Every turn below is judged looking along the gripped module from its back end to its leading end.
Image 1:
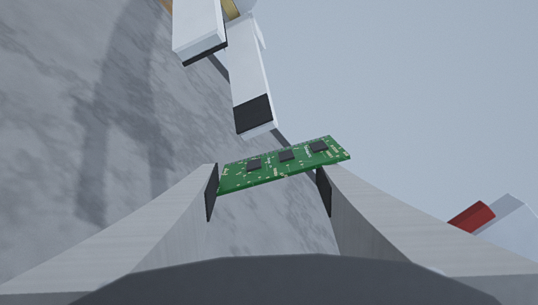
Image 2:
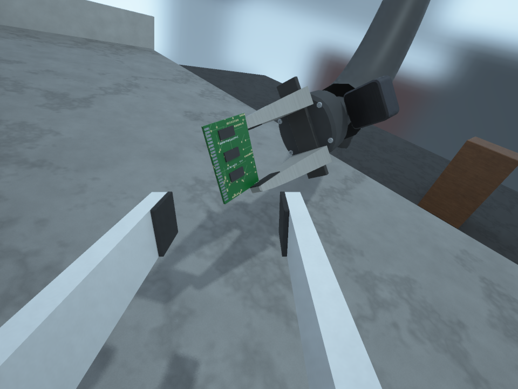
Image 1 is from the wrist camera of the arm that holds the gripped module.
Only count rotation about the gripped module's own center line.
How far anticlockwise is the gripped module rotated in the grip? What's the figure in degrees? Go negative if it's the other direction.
14
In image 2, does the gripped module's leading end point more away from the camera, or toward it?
Toward
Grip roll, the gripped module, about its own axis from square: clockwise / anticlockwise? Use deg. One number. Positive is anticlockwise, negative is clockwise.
14
